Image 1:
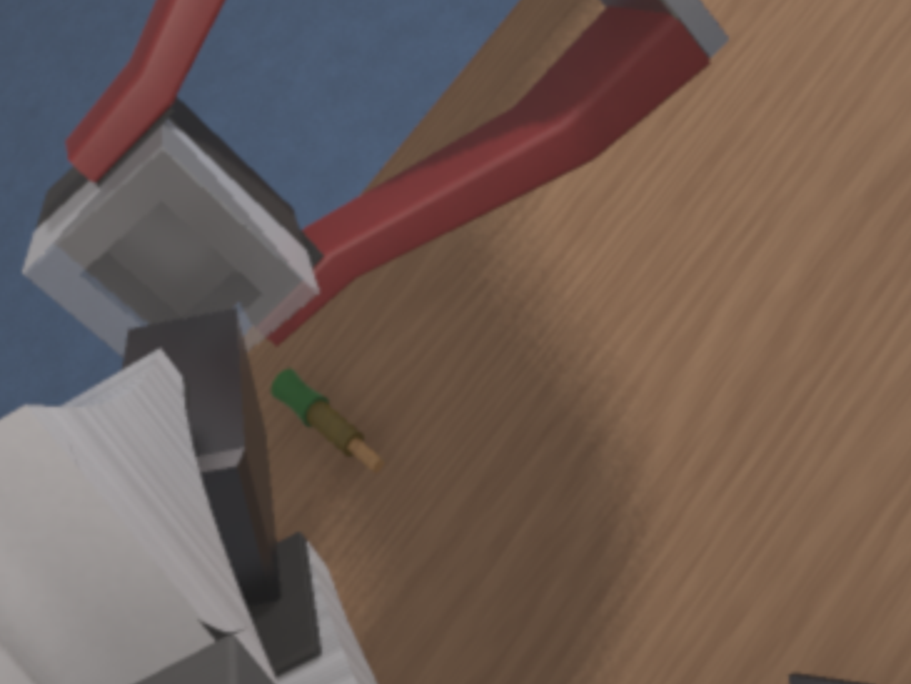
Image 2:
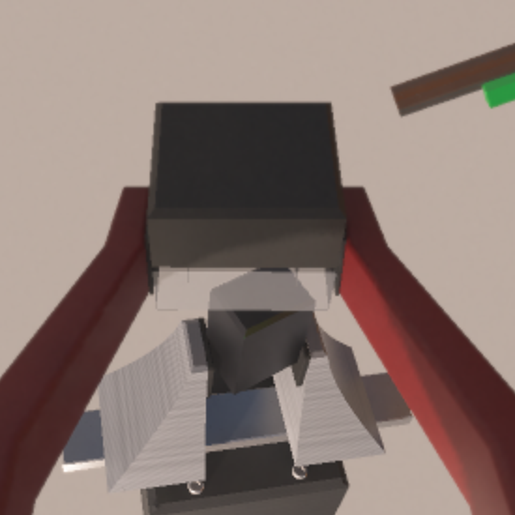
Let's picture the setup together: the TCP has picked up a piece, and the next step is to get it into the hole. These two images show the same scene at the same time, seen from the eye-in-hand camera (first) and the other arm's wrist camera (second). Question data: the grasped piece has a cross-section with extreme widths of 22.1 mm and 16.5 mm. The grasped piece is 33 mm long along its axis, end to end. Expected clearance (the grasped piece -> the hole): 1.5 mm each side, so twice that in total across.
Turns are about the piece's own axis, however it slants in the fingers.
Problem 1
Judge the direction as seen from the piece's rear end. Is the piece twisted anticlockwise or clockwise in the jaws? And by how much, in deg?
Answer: Clockwise, 21°

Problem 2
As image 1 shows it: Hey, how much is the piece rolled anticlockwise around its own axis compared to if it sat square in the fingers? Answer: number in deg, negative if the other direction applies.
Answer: -21
